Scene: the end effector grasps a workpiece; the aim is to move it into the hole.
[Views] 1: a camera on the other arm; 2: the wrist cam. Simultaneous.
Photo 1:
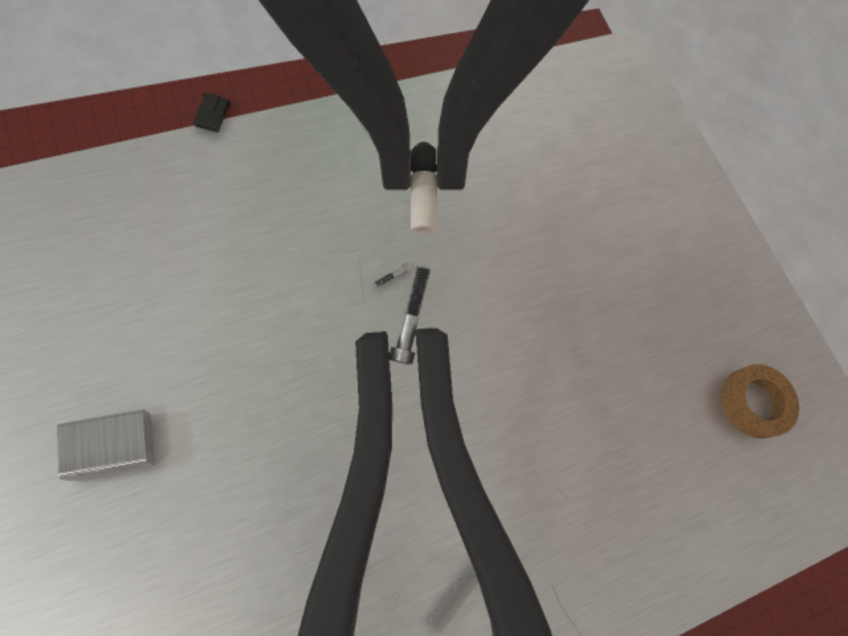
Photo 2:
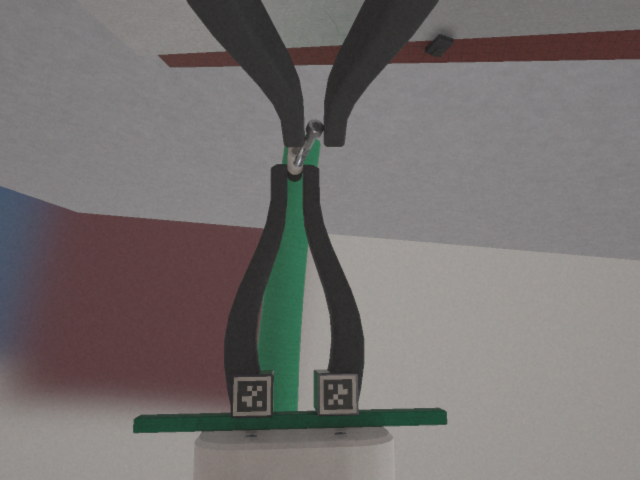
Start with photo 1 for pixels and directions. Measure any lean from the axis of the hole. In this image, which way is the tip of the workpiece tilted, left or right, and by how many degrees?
Right, 14.0 degrees

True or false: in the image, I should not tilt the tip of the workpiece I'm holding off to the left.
False

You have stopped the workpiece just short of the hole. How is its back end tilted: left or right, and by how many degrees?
Left, 14.0°

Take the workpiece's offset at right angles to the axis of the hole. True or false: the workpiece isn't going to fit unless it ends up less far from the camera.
False

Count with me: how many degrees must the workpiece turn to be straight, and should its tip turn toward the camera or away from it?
6.2 degrees, away from the camera.

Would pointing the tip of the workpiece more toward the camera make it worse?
Yes

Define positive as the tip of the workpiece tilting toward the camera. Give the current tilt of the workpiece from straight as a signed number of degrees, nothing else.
6.2
